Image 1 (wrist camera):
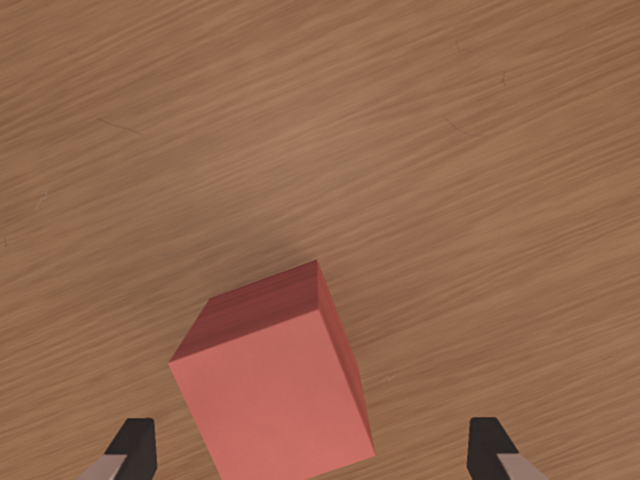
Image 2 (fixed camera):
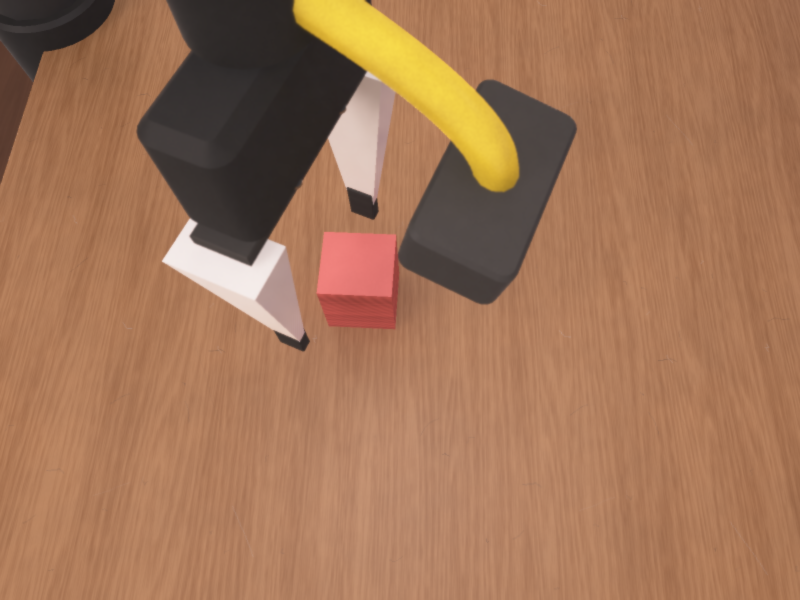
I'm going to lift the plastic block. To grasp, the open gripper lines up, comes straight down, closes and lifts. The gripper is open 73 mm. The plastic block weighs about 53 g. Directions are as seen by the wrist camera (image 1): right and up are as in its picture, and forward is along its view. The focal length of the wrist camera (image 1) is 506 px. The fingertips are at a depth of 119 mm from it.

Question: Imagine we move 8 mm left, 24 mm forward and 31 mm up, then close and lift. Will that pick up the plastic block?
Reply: Yes.
